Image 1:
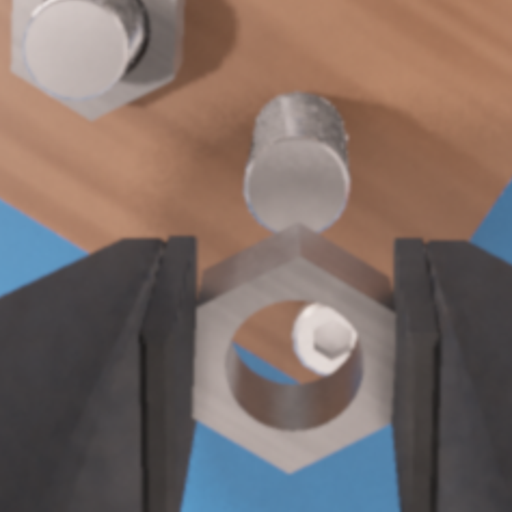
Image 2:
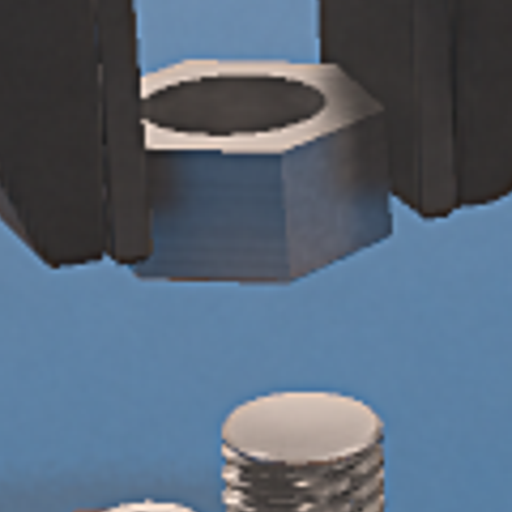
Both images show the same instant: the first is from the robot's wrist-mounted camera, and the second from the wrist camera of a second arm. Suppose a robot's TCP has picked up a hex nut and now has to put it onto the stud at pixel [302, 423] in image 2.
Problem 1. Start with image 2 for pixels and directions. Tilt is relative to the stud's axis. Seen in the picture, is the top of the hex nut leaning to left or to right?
left
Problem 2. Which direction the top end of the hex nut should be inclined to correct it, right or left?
It should be inclined to the right.
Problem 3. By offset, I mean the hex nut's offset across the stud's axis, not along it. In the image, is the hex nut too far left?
Yes
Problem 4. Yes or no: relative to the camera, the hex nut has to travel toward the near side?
Yes
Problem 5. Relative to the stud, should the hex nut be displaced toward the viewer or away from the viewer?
Toward the viewer
